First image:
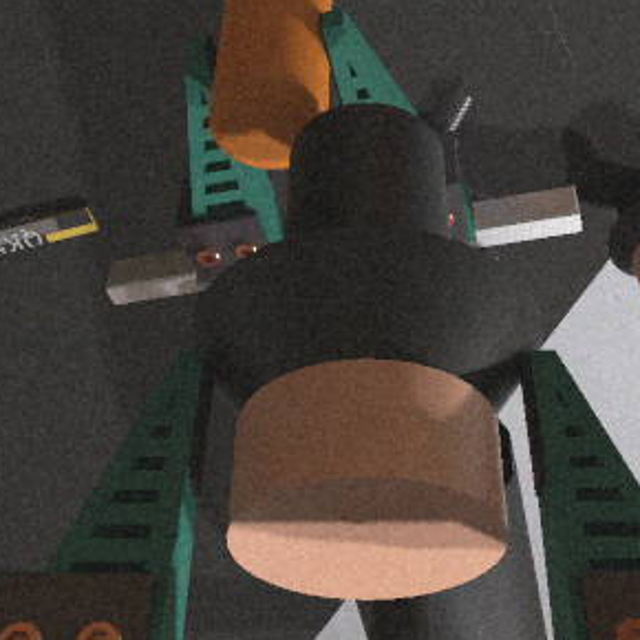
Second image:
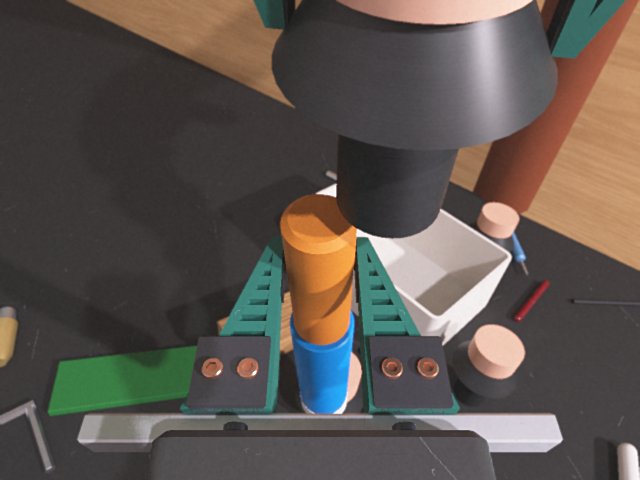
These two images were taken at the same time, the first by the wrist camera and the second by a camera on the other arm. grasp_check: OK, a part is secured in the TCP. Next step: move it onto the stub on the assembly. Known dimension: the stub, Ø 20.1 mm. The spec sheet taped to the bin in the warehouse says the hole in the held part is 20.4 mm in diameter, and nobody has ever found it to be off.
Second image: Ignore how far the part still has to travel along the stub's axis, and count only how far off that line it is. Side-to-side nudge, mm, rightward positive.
-16.7 mm
